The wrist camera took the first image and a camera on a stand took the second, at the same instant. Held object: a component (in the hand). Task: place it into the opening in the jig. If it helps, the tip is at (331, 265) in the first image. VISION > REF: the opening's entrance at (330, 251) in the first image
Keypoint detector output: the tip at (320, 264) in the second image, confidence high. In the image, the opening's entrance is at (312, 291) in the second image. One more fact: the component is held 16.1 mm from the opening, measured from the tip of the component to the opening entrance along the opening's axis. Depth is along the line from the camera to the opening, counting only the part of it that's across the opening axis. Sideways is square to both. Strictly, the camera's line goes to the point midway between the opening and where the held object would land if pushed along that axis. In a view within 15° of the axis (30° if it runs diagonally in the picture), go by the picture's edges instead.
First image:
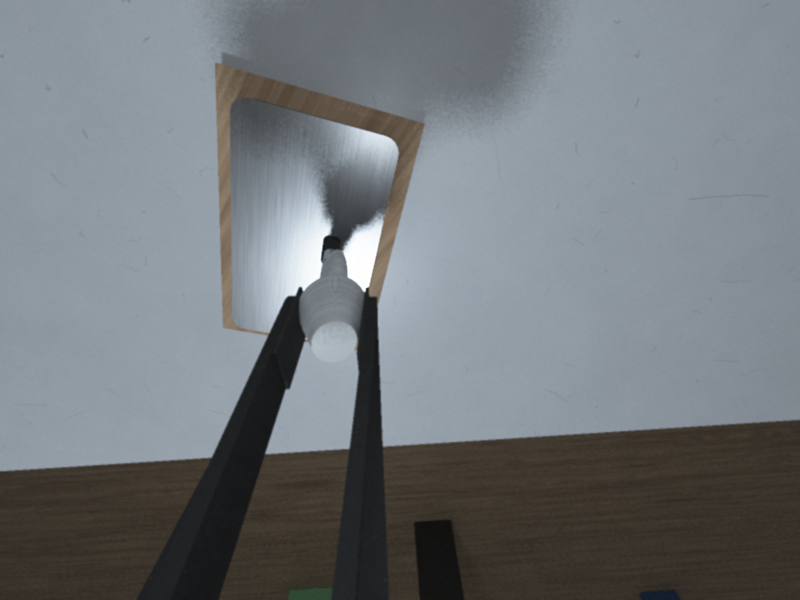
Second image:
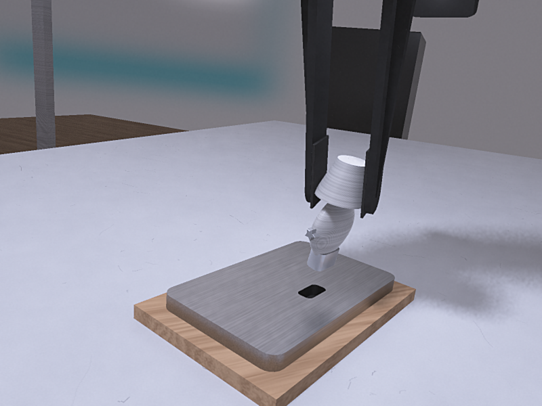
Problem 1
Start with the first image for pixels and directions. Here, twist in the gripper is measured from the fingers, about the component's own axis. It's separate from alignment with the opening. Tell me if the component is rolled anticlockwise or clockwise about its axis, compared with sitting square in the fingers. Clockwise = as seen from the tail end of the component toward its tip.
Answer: Clockwise
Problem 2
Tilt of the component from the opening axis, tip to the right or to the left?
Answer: Left
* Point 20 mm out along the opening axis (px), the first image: (323, 267)
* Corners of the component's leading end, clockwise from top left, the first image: (325, 248), (343, 251), (336, 280), (319, 278)
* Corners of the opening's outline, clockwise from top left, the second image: (295, 292), (313, 283), (327, 289), (310, 299)
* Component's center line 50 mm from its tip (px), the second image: (349, 172)
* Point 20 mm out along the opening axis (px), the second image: (317, 255)
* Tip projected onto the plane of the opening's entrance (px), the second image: (316, 293)
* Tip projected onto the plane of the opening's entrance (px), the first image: (335, 252)
